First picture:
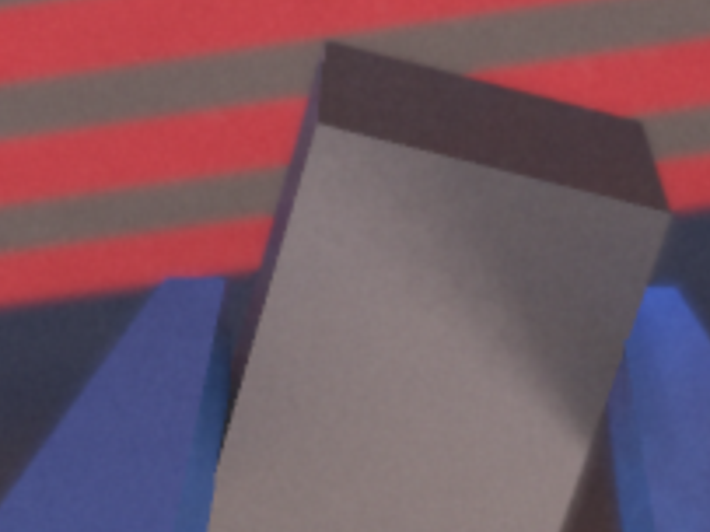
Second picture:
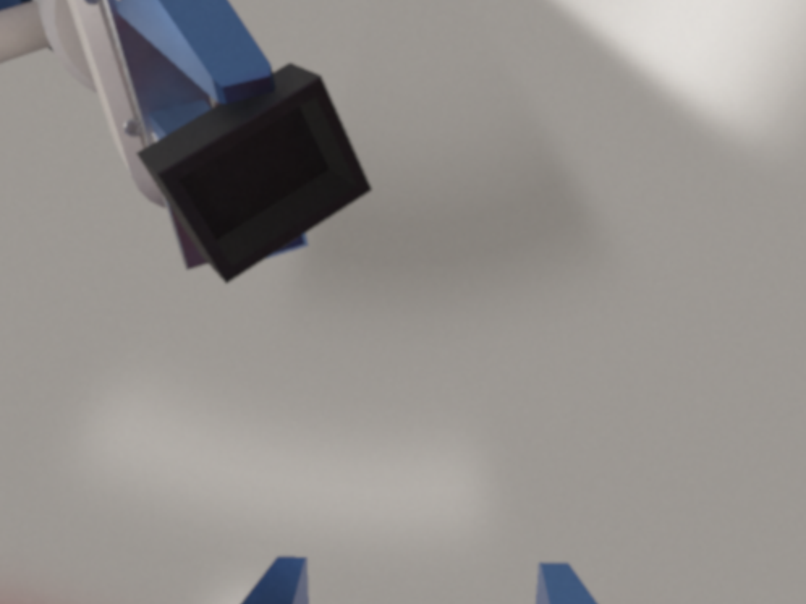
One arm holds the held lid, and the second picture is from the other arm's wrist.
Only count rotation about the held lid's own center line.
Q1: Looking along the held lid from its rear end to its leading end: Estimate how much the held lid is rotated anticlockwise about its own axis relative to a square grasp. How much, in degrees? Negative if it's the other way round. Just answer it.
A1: -15
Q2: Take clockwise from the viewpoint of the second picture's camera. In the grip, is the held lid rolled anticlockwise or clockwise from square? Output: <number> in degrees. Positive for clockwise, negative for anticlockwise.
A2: -15
